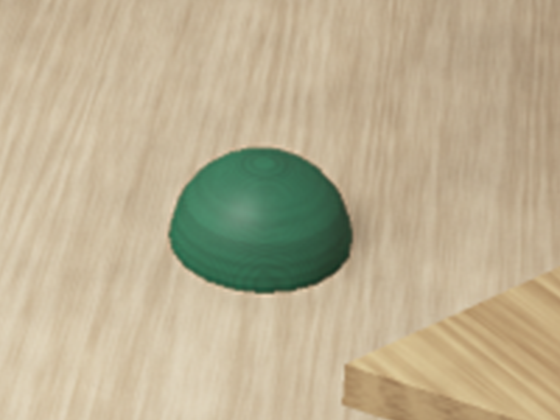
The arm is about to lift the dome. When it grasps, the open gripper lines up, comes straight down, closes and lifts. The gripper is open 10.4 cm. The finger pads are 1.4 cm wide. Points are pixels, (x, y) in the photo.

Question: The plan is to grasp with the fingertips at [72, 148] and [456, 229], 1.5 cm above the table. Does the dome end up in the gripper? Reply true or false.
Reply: false
